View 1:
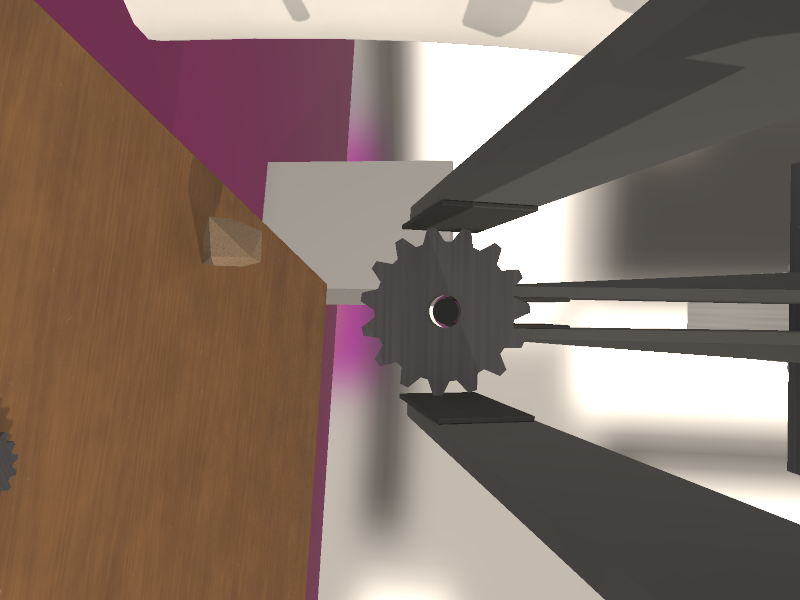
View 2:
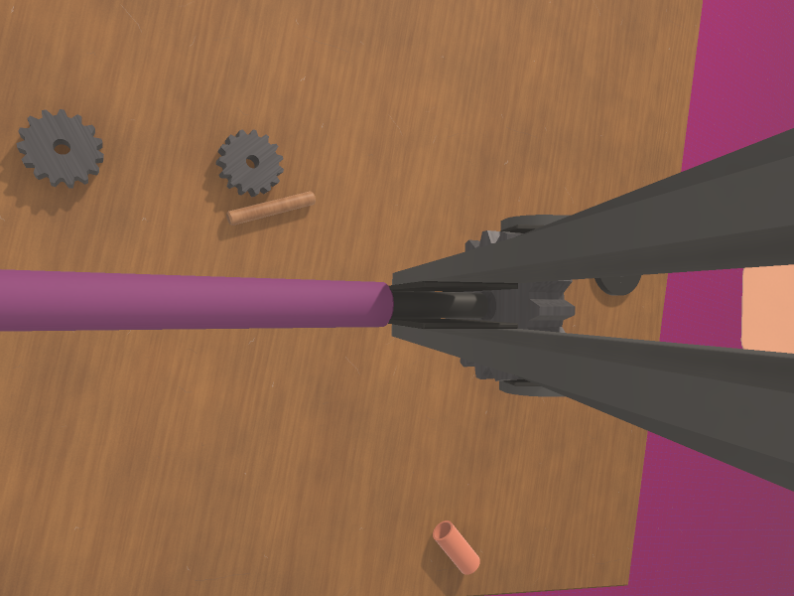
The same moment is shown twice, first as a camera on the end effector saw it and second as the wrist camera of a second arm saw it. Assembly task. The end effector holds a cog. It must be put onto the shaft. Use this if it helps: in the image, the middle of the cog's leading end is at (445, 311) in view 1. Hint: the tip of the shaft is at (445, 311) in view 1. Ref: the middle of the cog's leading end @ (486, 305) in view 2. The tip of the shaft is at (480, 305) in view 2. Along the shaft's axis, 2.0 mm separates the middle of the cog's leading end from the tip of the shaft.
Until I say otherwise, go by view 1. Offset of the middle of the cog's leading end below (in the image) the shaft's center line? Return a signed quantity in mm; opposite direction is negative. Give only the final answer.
0

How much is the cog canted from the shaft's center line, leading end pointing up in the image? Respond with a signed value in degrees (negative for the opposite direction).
0

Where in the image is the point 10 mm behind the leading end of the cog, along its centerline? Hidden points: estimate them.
(443, 311)

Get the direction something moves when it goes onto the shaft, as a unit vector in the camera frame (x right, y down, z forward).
[0.12, 0.01, 0.99]

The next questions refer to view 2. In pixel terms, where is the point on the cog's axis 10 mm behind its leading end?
(515, 305)

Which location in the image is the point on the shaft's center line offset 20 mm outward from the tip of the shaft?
(537, 306)

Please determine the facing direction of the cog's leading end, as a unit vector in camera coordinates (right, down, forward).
[-0.87, -0.01, -0.49]

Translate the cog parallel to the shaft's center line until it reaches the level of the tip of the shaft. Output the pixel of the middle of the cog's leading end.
(480, 305)

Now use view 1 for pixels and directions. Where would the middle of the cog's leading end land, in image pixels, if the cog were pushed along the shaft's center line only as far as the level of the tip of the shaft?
(445, 311)

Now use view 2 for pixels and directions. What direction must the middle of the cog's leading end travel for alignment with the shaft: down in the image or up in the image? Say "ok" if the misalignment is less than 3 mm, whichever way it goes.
ok

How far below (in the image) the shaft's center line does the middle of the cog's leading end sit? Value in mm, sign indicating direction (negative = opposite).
0
